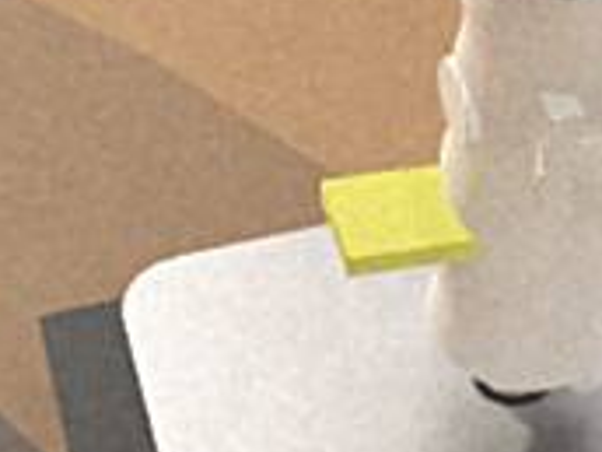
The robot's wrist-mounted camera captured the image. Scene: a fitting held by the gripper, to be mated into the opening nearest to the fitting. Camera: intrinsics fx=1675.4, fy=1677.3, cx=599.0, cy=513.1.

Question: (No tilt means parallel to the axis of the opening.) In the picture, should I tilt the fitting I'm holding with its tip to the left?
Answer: No

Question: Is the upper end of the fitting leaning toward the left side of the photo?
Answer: No

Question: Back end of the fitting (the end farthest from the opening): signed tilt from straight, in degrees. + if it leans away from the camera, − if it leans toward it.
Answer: -2°
